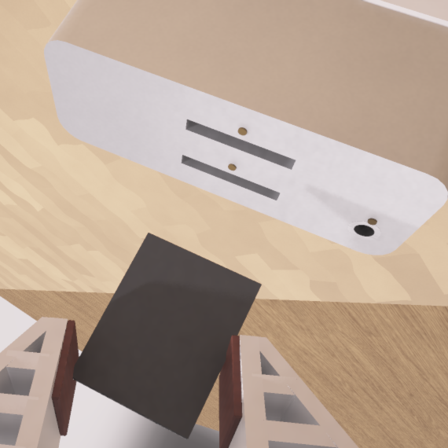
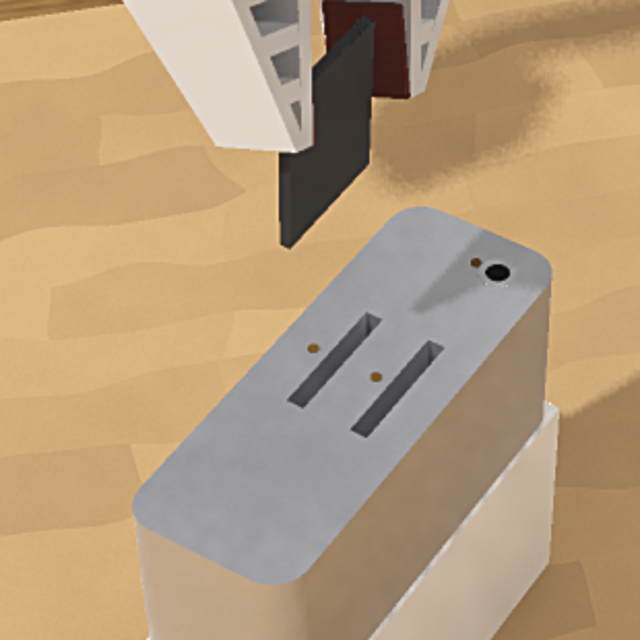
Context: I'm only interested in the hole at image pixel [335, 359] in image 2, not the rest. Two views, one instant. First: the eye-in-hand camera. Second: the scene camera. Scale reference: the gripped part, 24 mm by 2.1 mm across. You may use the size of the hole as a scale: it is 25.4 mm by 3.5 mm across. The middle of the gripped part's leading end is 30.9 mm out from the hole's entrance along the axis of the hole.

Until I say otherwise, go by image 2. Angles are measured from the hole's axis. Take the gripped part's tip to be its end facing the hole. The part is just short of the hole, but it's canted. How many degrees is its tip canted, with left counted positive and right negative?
+2°
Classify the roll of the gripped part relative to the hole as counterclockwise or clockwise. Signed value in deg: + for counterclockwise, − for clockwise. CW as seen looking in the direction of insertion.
0
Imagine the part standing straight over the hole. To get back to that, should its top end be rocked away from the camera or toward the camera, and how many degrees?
Away from the camera, 3 degrees.
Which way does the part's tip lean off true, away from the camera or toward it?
Away
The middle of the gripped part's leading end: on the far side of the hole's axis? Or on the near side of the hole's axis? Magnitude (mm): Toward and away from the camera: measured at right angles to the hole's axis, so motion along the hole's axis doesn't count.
Far side, 5.9 mm
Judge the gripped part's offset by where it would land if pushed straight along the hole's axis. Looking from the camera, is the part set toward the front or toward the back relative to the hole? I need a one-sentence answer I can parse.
It is set toward the back.
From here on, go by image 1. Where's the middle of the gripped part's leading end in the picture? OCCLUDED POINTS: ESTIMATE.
[203, 259]
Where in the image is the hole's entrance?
[238, 144]
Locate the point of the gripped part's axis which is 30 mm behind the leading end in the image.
[132, 397]
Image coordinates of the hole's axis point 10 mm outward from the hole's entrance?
[221, 179]
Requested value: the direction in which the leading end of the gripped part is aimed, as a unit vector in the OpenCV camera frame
[0.47, -0.85, 0.23]
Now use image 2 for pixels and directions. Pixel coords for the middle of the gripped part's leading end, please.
[325, 204]
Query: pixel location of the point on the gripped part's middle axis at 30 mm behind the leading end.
[327, 69]
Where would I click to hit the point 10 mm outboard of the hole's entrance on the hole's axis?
[334, 318]
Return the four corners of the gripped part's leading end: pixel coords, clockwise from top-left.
[359, 159], [369, 164], [290, 250], [279, 245]
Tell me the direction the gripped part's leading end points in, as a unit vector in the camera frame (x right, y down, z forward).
[-0.07, 0.60, 0.79]
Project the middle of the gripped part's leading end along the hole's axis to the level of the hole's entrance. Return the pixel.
[329, 335]
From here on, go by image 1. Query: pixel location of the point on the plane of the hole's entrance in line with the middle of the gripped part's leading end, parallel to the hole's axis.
[261, 139]
